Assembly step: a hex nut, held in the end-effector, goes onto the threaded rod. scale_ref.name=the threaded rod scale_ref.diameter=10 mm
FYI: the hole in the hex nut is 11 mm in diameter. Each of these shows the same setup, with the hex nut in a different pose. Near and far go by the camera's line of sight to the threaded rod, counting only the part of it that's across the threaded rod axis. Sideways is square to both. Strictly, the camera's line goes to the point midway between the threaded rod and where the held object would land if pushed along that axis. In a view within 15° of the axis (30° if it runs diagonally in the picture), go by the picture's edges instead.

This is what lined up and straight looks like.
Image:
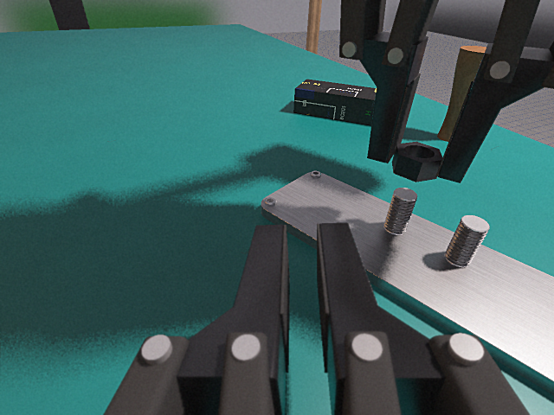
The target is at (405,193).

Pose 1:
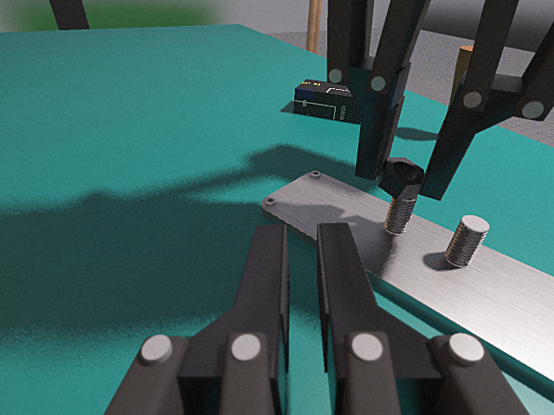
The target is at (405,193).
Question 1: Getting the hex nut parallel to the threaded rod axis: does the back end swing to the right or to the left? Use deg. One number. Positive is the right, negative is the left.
-14.1

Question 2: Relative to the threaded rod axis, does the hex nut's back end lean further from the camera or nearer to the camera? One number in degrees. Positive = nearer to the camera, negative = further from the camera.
5.9

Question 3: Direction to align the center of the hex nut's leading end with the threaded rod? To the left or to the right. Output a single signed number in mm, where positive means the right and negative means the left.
4.7
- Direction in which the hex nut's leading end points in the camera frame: [-0.20, 0.65, 0.73]
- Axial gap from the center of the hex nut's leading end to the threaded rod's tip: 2.5 mm

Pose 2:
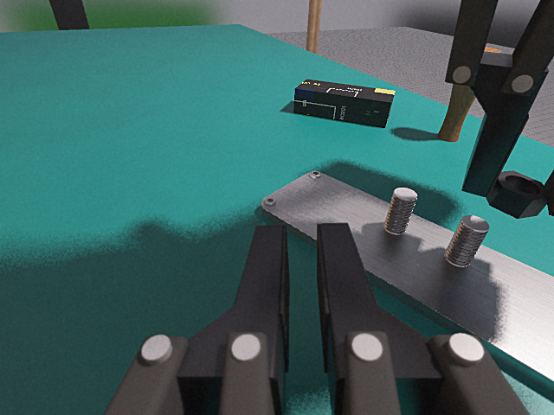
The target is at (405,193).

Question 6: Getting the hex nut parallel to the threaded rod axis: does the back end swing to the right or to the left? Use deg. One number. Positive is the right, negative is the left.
-5.8

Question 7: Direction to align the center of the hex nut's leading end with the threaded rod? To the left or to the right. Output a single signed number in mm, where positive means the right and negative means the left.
-34.1
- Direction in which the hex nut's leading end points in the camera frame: [-0.11, 0.76, 0.64]
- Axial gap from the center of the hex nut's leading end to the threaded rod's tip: 8.4 mm

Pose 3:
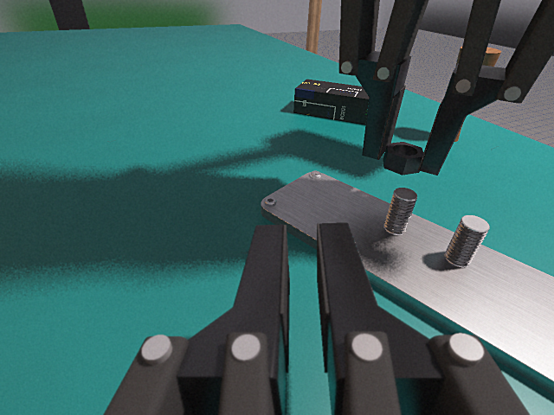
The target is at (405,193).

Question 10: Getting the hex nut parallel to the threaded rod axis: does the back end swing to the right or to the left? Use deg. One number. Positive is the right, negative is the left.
0.0

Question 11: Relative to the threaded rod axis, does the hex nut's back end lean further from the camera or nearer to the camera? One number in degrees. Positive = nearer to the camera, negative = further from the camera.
0.0

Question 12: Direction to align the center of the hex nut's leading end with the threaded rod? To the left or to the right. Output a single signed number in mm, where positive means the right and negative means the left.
5.5
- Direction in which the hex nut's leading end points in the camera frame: [-0.03, 0.80, 0.60]
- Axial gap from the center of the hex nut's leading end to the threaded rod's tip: 0.1 mm

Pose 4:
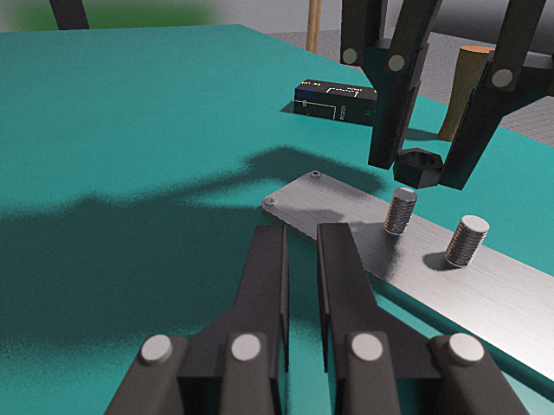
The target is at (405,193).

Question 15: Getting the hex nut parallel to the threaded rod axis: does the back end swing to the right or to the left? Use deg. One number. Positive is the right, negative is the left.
0.1

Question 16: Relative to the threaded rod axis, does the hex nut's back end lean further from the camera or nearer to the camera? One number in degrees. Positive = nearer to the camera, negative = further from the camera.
1.0

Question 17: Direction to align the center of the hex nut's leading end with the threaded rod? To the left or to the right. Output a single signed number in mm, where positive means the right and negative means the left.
-1.1
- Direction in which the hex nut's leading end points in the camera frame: [-0.02, 0.79, 0.61]
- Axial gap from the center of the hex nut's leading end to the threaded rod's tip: 9.3 mm

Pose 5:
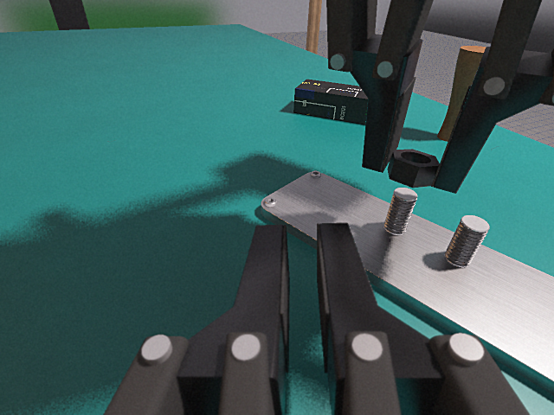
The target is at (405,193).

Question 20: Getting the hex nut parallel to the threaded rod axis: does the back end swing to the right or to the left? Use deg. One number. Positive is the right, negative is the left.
-0.2

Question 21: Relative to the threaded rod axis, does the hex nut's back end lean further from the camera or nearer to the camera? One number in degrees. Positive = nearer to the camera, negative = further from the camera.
-5.7

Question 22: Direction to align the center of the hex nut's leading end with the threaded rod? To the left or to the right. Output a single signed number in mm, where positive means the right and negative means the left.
0.6
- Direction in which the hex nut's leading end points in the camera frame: [-0.07, 0.85, 0.53]
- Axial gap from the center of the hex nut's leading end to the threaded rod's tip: 10.3 mm
